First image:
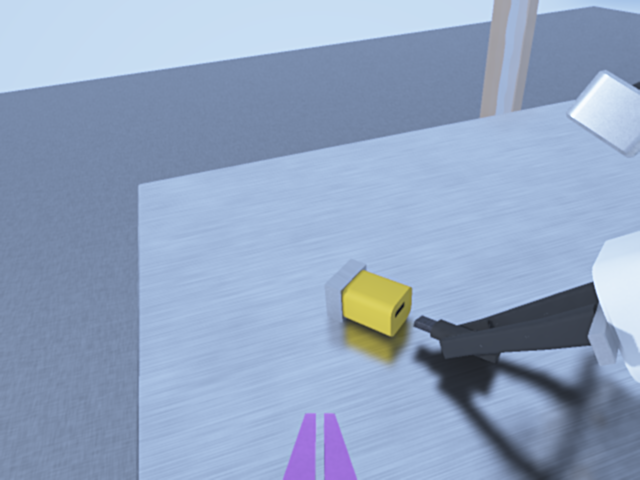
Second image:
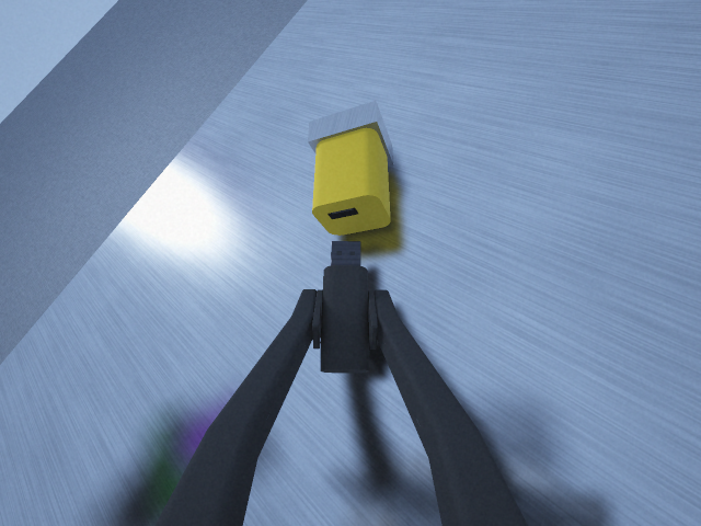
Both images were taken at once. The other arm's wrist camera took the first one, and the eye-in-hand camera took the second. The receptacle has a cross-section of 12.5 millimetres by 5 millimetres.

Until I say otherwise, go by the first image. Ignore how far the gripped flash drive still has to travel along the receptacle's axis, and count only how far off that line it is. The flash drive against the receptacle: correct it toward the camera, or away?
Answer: toward the camera
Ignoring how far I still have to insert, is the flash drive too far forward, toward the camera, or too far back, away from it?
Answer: It's too far back.
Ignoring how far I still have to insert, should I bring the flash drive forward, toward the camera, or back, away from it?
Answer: I should bring it forward.
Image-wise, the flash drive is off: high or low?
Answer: Low
